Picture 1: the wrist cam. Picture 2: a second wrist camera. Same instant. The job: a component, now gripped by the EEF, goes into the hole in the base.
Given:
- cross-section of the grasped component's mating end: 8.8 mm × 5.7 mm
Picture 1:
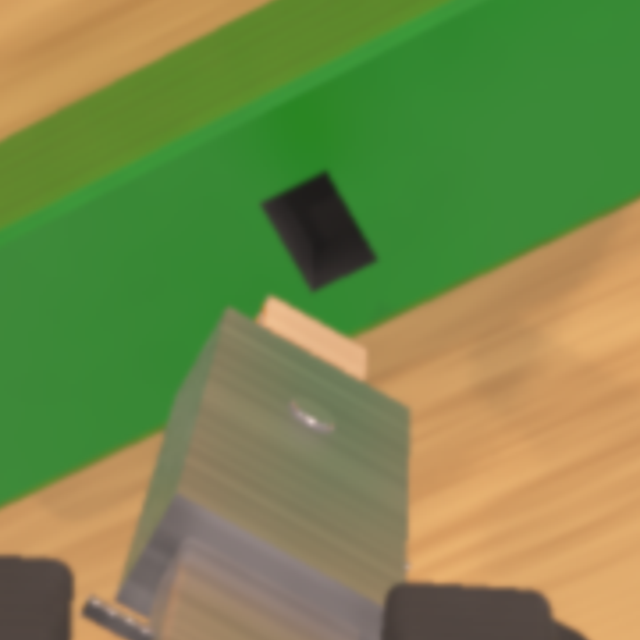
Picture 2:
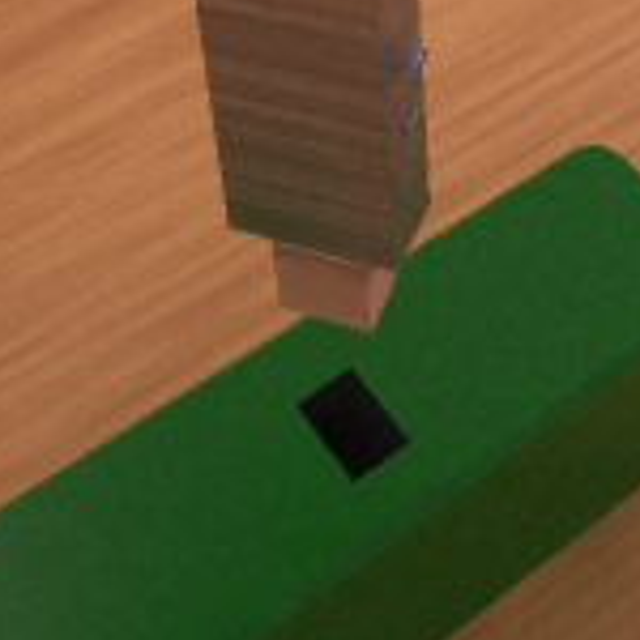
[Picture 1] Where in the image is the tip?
(301, 350)
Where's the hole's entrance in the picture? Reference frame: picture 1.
(319, 231)
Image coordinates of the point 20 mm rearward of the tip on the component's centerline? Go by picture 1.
(284, 455)
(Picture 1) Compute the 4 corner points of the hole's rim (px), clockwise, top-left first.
(258, 203), (326, 168), (379, 260), (311, 293)
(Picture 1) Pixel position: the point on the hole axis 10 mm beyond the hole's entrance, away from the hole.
(318, 279)
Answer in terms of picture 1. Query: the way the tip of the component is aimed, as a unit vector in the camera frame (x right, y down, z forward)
[0.08, -0.16, 0.98]
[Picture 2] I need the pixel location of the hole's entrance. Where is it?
(352, 423)
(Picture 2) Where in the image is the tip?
(338, 297)
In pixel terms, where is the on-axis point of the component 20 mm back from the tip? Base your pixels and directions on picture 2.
(321, 133)
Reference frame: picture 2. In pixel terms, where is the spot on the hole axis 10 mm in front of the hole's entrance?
(352, 363)
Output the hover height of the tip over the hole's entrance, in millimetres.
21.6
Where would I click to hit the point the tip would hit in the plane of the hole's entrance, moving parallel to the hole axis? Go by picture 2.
(340, 431)
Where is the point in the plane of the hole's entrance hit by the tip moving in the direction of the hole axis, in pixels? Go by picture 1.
(304, 239)
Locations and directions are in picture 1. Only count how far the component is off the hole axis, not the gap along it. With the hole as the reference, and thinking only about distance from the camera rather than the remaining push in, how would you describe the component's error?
Further from the camera than the target
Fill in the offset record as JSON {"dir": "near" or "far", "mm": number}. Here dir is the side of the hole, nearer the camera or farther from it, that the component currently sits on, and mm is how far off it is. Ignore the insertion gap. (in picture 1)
{"dir": "far", "mm": 0.8}
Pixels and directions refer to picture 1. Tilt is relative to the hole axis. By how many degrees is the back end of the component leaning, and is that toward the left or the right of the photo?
3°, toward the left.
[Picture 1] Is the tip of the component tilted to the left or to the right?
The tip is tilted to the right.
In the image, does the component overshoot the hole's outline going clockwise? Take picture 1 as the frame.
No.
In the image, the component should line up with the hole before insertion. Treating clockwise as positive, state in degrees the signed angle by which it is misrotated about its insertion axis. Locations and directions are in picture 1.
-33°
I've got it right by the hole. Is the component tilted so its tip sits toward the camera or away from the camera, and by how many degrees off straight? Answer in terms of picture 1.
Tip away from the camera, 6°
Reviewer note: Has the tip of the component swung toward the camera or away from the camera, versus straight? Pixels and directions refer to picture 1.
The tip has swung 6° away from the camera.
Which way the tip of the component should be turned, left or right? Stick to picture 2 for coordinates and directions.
It should be turned to the left.
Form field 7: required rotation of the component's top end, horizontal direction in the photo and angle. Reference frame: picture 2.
Right, 3°
